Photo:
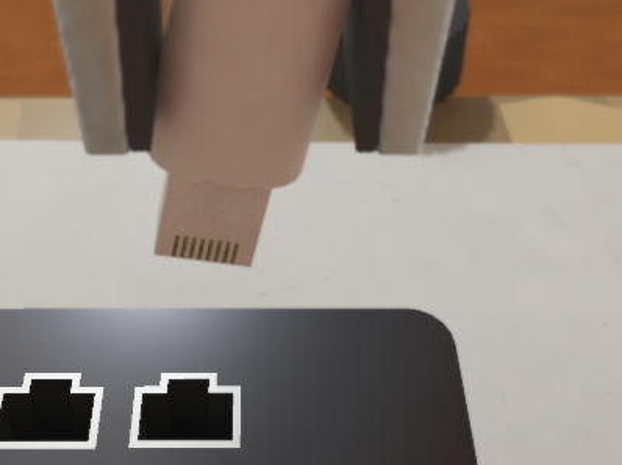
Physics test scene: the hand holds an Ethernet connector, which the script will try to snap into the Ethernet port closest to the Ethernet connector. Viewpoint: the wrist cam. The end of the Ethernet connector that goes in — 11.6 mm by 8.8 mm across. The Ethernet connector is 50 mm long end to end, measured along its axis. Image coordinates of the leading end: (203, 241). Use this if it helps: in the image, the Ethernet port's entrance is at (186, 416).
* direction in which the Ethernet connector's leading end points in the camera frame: [-0.20, 0.82, 0.54]
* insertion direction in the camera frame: [-0.01, 0.83, 0.56]
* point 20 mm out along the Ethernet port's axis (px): (181, 315)
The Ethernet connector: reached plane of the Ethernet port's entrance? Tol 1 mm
no
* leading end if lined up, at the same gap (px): (178, 271)
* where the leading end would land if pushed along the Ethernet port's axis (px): (208, 386)
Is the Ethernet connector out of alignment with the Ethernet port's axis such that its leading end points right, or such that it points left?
left
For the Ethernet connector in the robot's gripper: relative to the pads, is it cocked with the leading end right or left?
left
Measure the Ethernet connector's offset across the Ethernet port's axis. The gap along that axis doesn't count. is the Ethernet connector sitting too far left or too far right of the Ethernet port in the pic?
too far right
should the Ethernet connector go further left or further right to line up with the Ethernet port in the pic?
further left
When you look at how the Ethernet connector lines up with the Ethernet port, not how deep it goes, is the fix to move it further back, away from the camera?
No
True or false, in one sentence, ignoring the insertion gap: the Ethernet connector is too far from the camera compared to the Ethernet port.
True, it is too far from the camera.
